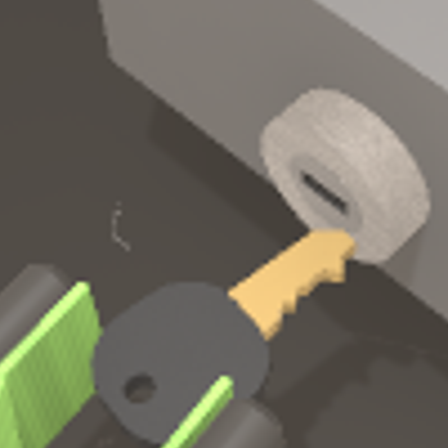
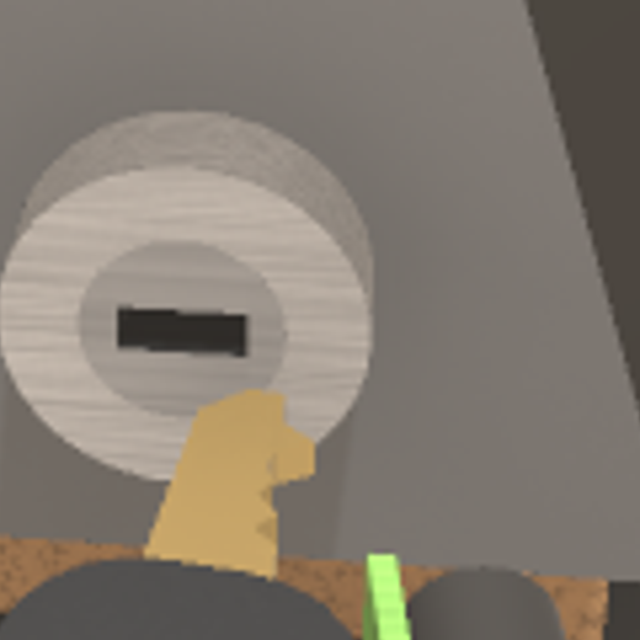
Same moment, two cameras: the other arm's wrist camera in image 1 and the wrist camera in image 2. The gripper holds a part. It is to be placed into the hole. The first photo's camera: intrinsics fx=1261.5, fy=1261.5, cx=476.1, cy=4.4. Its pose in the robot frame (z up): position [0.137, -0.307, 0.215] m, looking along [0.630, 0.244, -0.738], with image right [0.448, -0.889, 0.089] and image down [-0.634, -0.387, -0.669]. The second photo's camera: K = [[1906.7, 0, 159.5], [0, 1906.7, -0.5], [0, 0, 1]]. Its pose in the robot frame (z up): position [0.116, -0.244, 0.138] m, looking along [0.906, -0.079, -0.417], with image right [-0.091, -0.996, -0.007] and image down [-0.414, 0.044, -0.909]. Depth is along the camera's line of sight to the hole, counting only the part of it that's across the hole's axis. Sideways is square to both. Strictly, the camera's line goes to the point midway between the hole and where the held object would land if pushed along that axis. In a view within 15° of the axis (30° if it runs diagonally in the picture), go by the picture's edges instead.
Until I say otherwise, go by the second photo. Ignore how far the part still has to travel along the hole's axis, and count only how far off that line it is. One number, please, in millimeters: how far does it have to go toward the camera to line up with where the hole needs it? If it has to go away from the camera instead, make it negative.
+4.3 mm
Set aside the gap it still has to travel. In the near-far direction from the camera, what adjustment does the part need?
Move it nearer the camera.
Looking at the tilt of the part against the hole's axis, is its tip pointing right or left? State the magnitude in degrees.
Right, 7°
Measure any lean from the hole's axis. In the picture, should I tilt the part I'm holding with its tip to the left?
Yes
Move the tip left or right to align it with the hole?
Left
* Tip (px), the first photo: (350, 241)
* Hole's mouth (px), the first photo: (325, 193)
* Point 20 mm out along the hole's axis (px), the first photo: (220, 288)
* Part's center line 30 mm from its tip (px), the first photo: (171, 373)
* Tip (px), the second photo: (266, 408)
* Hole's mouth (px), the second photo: (181, 331)
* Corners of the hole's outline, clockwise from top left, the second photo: (116, 306), (247, 314), (246, 356), (117, 348)
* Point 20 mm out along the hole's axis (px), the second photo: (146, 531)
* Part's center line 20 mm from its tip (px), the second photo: (200, 612)
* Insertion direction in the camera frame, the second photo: [0.11, -0.41, 0.90]
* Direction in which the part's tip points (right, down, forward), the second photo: [0.24, -0.40, 0.88]
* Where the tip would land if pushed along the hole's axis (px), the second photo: (267, 397)
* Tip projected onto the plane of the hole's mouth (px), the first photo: (355, 236)
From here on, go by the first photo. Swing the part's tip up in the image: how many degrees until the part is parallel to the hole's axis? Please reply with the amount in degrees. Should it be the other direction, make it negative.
7
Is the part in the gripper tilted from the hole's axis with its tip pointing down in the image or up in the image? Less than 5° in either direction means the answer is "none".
Down
